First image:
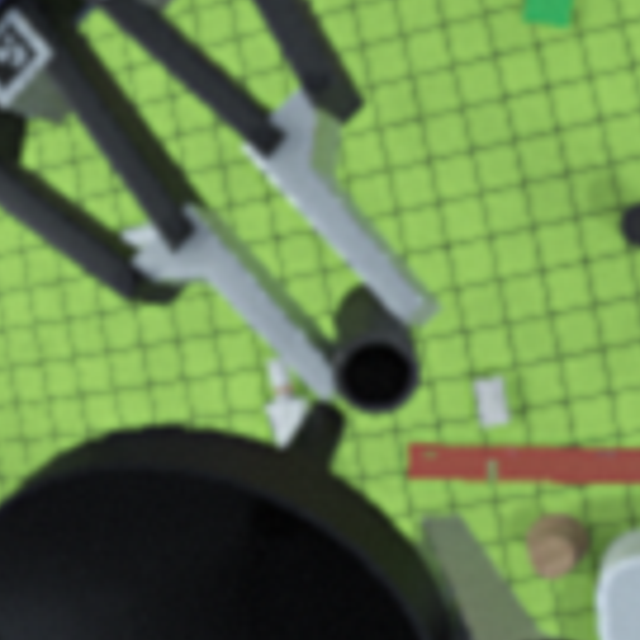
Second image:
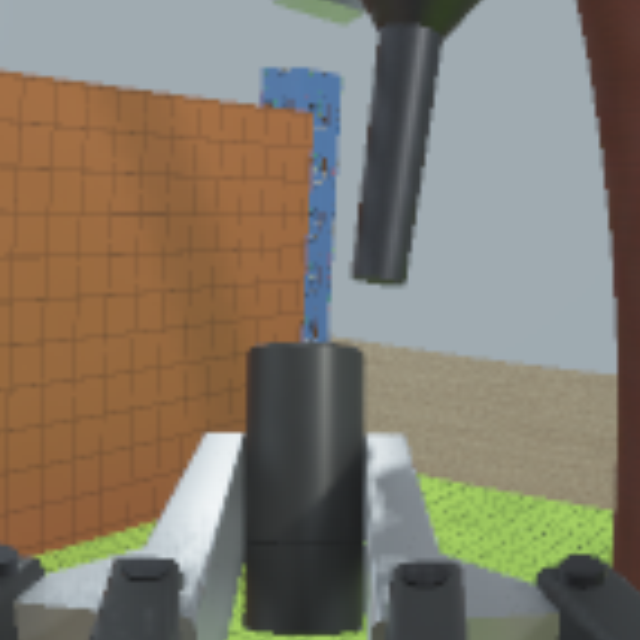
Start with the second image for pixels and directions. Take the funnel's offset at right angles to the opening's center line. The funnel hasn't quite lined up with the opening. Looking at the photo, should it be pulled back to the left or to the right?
It should be pulled back to the left.

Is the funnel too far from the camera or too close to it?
Too close to the camera, by 2.7 mm.

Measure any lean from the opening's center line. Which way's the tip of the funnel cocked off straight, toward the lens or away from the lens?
Away

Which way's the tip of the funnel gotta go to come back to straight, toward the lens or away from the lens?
Toward

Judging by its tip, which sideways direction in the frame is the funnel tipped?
Left

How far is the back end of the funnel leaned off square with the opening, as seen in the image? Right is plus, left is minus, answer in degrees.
8°

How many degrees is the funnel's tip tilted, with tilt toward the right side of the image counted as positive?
-8°
